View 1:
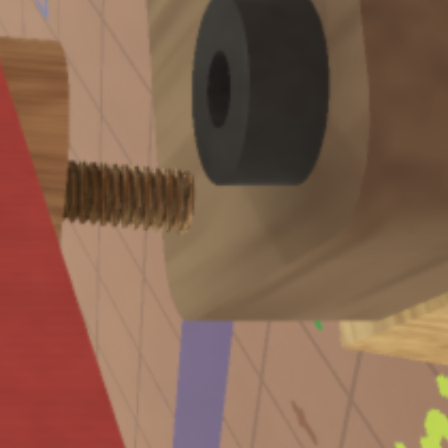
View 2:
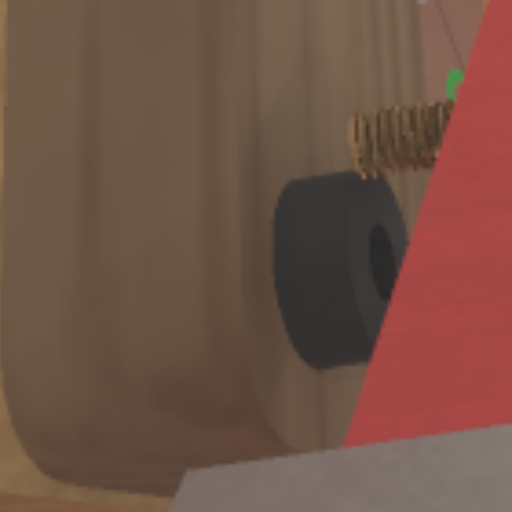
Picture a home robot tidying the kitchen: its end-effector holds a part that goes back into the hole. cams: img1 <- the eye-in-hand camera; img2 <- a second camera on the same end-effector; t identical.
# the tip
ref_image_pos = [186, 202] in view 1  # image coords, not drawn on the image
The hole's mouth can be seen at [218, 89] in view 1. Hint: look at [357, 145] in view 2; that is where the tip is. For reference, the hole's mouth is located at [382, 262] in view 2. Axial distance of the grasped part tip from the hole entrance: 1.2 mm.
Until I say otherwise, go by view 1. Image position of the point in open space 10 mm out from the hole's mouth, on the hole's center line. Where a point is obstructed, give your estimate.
[104, 89]
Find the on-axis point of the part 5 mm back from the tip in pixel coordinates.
[132, 197]
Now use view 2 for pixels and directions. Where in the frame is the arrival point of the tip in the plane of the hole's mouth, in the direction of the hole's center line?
[344, 147]
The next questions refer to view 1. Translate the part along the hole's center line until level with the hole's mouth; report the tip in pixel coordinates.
[199, 202]
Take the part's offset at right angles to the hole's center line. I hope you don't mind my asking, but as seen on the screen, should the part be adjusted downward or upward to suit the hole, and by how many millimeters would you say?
Upward, 10.1 mm
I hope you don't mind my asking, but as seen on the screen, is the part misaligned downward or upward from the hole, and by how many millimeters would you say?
Downward, 10.1 mm
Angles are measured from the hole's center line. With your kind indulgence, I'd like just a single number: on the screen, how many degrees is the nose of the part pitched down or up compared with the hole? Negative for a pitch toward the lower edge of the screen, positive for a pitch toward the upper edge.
-5.2°
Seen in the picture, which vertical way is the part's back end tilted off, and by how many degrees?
Up, 5.2°
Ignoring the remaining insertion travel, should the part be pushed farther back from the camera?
No.
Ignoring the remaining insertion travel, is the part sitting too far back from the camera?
Yes.
